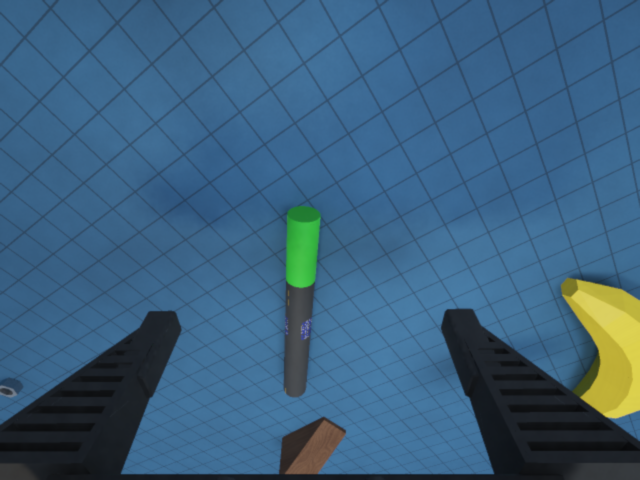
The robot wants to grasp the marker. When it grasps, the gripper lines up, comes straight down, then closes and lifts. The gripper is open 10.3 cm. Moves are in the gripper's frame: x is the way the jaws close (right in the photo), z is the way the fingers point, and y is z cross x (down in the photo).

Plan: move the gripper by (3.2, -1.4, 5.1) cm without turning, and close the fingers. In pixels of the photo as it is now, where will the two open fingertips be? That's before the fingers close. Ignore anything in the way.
(271, 223) and (482, 221)

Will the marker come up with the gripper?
No.

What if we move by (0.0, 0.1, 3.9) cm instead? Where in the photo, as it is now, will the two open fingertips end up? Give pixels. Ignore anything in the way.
(207, 262) and (419, 260)

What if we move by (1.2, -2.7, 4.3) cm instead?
(223, 207) and (452, 205)

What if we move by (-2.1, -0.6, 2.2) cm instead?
(146, 274) and (382, 272)

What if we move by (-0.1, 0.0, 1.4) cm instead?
(187, 296) and (429, 294)
